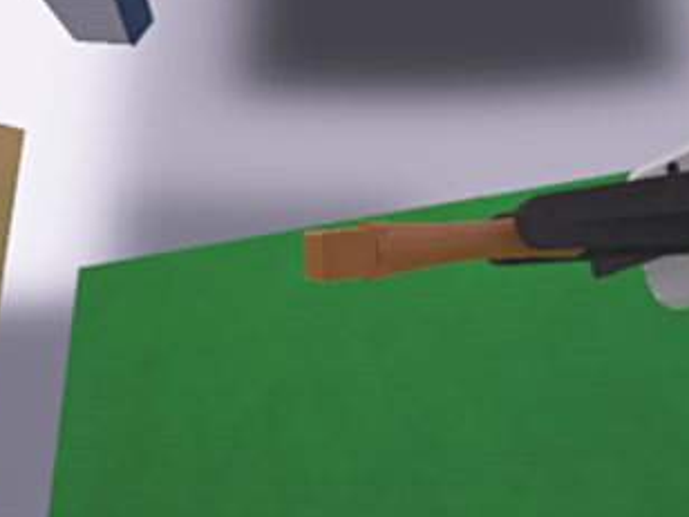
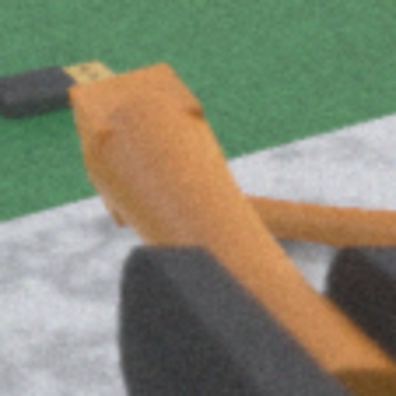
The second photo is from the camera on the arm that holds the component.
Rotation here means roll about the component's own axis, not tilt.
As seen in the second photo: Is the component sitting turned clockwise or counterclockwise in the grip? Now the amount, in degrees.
Counterclockwise, 16°
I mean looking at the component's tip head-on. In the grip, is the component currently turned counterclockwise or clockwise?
Clockwise
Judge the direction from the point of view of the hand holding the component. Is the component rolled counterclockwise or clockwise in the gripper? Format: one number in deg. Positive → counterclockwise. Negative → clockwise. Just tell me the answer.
16
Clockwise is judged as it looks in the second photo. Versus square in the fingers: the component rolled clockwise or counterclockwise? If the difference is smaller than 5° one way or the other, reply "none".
Counterclockwise
